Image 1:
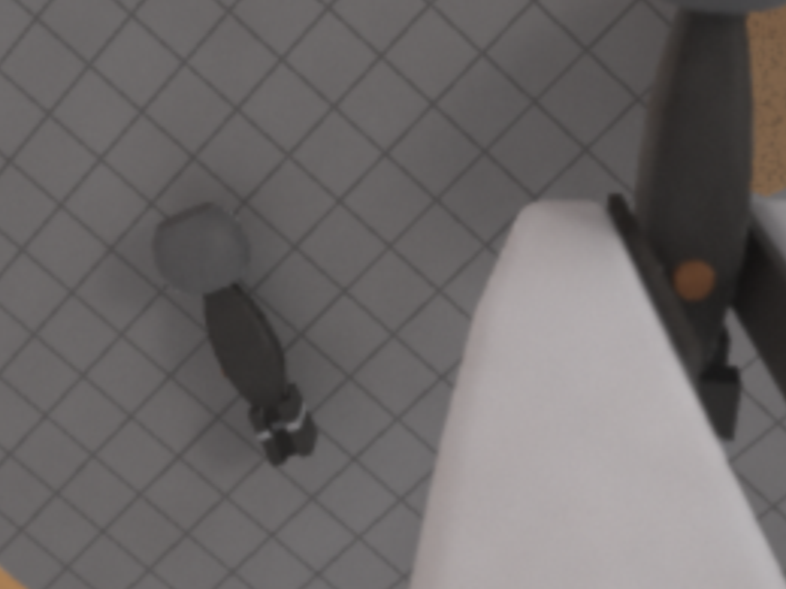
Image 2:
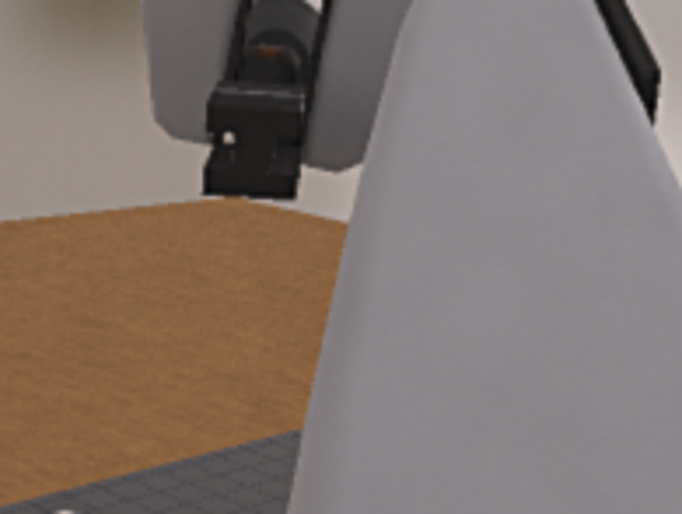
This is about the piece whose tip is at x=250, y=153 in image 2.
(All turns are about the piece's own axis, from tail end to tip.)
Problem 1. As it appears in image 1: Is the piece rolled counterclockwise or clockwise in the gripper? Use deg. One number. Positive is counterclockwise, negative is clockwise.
-8
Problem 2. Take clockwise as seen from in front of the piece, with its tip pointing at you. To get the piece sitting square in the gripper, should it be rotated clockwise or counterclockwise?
clockwise
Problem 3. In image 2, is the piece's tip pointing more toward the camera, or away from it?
toward
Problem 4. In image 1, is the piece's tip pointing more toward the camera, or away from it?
away
